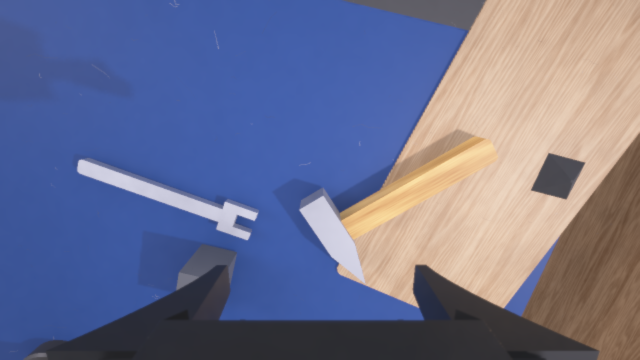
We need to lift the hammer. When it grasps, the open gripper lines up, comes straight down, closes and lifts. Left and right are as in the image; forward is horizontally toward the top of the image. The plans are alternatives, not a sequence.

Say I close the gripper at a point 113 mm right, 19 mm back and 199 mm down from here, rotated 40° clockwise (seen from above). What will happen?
It swings in the fingers, since they grip too far from its center of mass.

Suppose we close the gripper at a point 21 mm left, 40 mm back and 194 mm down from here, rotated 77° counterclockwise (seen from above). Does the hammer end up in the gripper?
No.

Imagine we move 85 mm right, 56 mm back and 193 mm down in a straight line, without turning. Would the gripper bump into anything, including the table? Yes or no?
Yes
